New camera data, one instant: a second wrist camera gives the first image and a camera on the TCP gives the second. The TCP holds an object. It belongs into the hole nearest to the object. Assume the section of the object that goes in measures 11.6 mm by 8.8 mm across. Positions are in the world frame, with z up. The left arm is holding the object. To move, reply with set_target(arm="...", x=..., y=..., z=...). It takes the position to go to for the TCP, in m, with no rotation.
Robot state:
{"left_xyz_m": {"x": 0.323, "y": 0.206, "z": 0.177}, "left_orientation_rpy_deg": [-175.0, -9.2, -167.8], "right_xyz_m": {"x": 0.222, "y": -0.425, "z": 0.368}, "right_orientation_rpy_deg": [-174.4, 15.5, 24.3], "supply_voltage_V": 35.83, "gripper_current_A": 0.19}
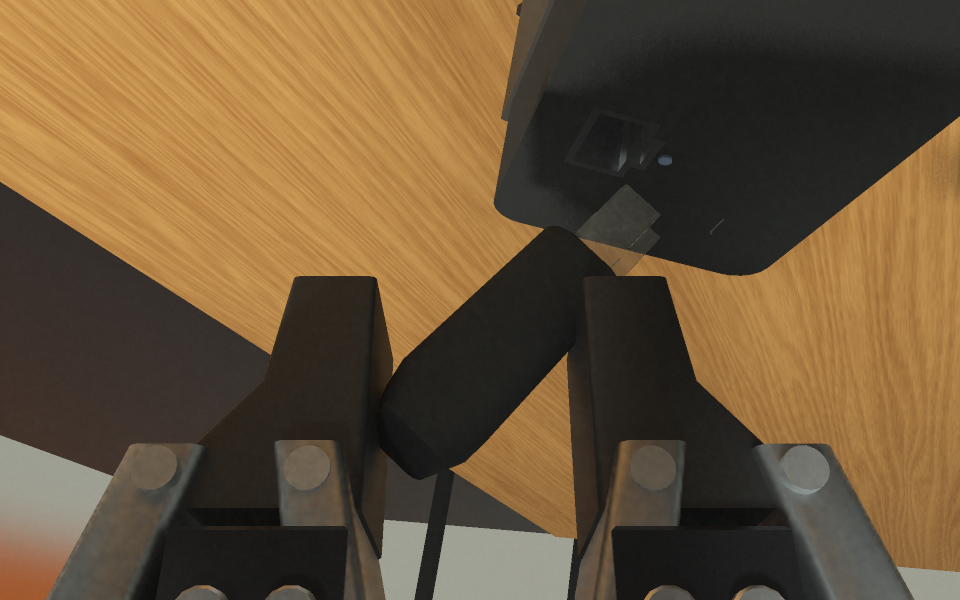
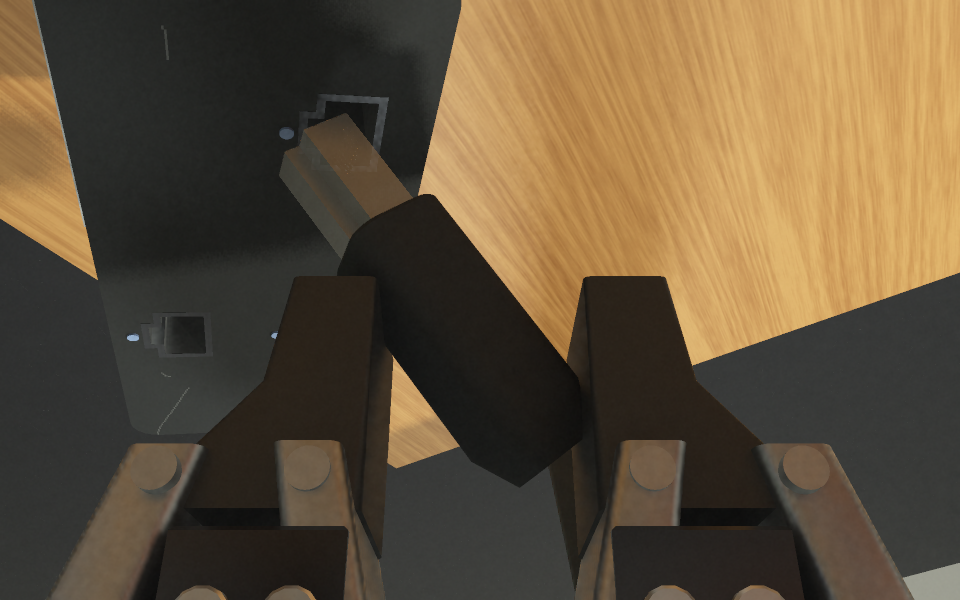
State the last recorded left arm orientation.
[-175.0, -9.2, -167.8]
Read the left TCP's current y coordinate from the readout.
0.206
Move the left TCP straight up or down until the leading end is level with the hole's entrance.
set_target(arm="left", x=0.323, y=0.206, z=0.169)
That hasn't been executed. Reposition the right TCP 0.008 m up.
set_target(arm="right", x=0.222, y=-0.425, z=0.376)
